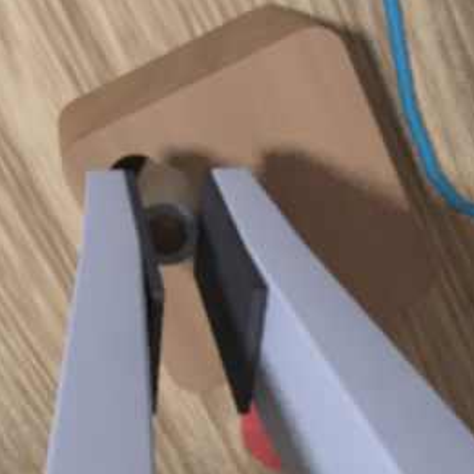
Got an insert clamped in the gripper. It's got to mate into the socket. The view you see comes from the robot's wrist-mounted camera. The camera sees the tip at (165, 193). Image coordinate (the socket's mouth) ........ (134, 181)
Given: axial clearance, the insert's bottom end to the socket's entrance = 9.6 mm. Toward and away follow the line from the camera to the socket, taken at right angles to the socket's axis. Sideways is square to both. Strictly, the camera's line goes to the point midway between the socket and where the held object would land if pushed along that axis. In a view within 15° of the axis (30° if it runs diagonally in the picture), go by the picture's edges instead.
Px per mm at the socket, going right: 5.6
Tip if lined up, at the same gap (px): (141, 199)
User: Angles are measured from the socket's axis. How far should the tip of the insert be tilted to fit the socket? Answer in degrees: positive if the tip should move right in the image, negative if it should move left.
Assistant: -5°
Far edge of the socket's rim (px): (144, 205)
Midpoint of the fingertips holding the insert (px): (164, 223)
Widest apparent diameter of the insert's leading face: 57 px
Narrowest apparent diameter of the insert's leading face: 54 px
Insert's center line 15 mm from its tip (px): (165, 215)
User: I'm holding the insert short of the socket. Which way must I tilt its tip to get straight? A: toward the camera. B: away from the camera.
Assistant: A
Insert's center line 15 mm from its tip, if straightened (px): (179, 226)
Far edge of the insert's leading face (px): (174, 219)
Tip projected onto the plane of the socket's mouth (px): (157, 176)
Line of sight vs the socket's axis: 20 degrees
